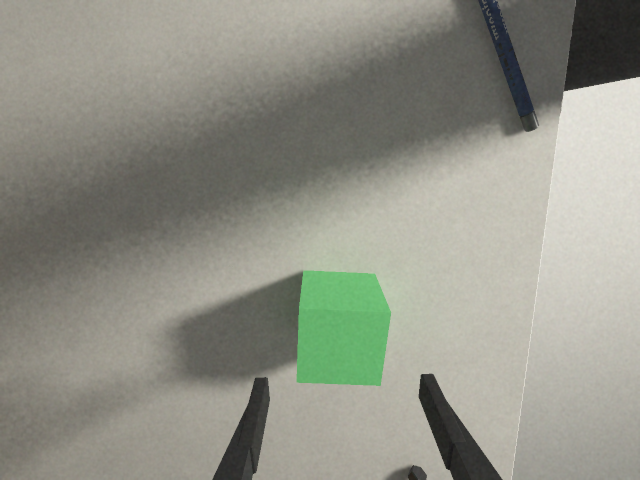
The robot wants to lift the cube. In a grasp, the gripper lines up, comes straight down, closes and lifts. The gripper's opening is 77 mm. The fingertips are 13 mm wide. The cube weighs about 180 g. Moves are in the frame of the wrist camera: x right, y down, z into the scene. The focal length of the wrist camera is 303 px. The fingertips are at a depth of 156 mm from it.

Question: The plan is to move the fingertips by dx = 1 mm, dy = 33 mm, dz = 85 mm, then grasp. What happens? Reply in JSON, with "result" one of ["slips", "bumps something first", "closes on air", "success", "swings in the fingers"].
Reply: {"result": "closes on air"}

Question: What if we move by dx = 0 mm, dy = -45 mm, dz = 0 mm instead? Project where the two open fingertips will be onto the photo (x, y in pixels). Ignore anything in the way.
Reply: [269, 300] and [419, 297]

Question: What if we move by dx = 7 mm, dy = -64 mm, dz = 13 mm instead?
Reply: [286, 262] and [424, 259]

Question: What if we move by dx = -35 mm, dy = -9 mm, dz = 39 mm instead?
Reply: [225, 345] and [345, 342]

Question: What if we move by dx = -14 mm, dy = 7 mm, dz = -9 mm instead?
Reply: [237, 412] and [397, 409]
